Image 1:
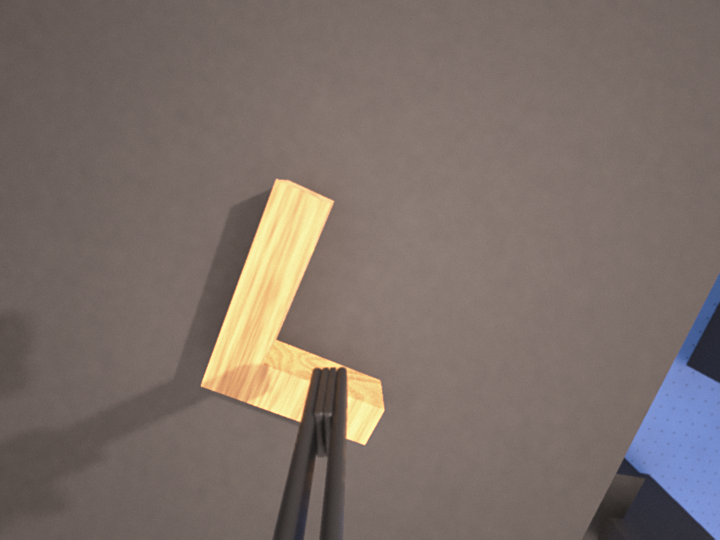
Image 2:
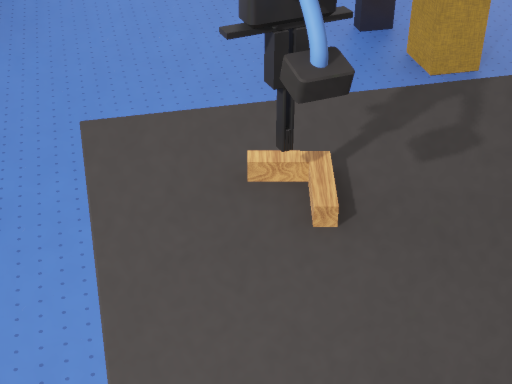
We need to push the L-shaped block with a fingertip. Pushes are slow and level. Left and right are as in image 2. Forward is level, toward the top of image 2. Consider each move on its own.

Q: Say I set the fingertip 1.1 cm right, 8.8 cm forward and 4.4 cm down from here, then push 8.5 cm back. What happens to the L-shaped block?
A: It slides, and turns counterclockwise by about 20° (seen from above).

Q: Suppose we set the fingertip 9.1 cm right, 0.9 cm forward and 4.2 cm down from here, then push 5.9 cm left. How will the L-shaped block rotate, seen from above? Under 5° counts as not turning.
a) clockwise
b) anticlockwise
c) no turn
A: c

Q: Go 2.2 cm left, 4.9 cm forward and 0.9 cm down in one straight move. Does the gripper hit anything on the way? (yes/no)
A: no

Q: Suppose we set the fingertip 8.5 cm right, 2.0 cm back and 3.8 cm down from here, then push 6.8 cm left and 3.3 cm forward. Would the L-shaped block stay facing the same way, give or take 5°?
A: Yes.

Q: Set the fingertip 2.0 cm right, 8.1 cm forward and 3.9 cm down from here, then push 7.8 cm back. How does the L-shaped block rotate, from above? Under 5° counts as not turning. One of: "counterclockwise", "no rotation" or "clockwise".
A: no rotation

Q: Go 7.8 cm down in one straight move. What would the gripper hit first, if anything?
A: The table
